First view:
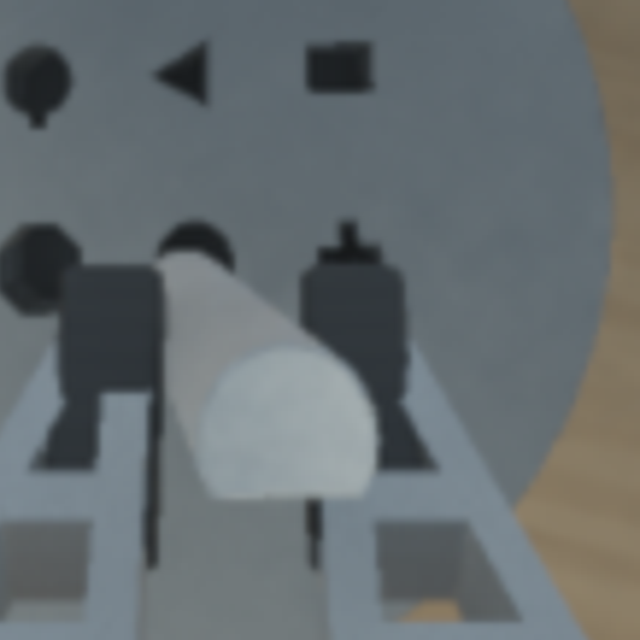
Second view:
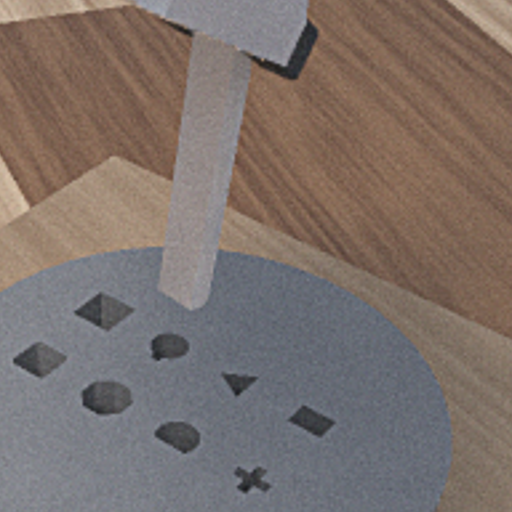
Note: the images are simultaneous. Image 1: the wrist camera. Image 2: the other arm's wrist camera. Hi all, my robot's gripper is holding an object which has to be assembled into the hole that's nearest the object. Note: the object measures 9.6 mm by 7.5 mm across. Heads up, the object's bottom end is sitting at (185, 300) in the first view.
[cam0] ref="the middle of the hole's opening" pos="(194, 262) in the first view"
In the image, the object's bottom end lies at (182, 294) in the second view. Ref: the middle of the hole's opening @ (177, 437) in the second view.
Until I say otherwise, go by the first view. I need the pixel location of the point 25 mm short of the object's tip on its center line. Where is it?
(203, 325)
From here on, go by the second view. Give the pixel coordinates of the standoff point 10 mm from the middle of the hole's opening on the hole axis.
(179, 403)
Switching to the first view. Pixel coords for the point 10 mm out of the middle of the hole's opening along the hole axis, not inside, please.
(192, 267)
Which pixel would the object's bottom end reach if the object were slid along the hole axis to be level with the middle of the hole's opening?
(194, 273)
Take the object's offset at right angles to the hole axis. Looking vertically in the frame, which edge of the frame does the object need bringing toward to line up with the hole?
The top edge
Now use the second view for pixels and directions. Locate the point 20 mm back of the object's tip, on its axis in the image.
(197, 205)
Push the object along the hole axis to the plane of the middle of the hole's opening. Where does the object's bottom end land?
(173, 440)
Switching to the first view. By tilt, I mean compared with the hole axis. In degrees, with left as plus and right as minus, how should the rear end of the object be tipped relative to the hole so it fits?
+5.4°
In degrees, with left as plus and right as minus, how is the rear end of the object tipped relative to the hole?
-5.4°
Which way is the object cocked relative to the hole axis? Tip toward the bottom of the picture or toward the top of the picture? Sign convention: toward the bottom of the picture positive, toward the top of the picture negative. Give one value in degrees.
0.2
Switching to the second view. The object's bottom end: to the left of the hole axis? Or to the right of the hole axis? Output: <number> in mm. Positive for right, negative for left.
-0.8
